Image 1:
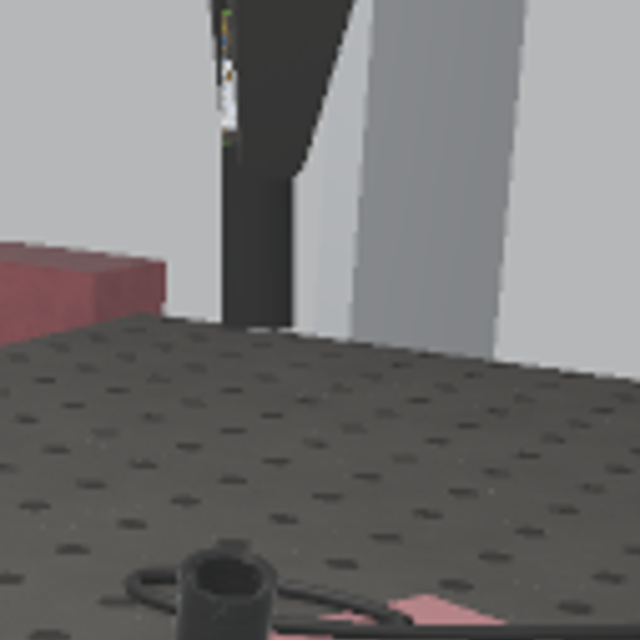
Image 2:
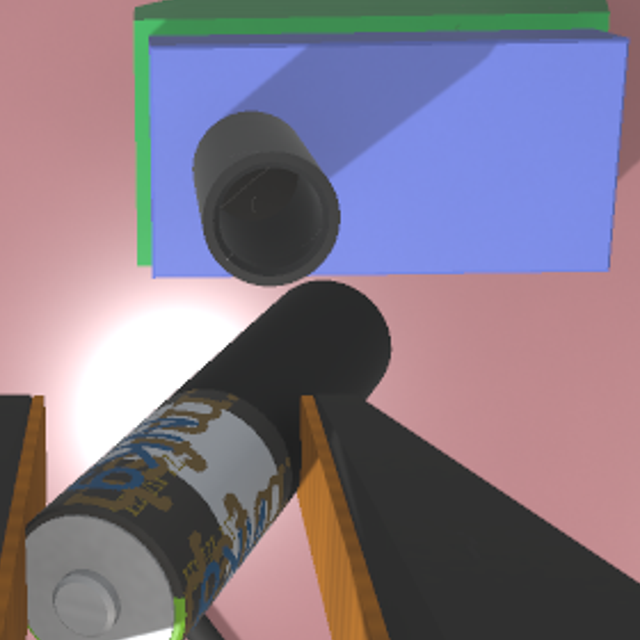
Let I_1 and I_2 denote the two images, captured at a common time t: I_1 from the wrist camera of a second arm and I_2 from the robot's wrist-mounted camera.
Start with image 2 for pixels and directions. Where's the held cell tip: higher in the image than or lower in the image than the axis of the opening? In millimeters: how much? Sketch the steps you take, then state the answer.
Leading end at x=329, y=340, opening at x=271, y=220
Gap along the axis ≈ 42.8 mm
Pushed straight in, it lands at x=278, y=224
Its miss has a component of 4.9 px down in the image
Scale that way ≈ 8.84 px/mm
Offset = 4.9 / 8.84 = 0.6 mm
=> Lower, 0.6 mm

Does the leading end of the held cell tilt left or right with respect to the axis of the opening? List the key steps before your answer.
Leading end at x=329, y=340
30 mm back along its center line: x=190, y=491
If it were straight, that would be at x=393, y=490
The difference has a component of 198.5 px left
At about 16.36 px/mm, that's 198.5 / 16.36 = 12.1 mm
Its back end leans asin(12.1 / 30) = 24° that way, so its leading end points right
=> Right

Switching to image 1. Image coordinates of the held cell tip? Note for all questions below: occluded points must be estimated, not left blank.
x=257, y=329

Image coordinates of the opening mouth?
x=229, y=574

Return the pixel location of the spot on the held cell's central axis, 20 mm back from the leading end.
x=258, y=187

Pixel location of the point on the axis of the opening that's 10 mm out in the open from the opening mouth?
x=236, y=519

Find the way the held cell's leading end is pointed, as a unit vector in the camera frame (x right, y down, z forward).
[0.00, 0.99, 0.15]

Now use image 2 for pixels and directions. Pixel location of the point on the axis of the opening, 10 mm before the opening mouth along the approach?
x=279, y=240

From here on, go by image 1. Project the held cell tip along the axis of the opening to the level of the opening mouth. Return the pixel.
x=226, y=577

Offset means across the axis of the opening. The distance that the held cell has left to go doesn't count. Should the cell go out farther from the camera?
Yes

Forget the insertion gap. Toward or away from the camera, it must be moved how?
Away from the camera
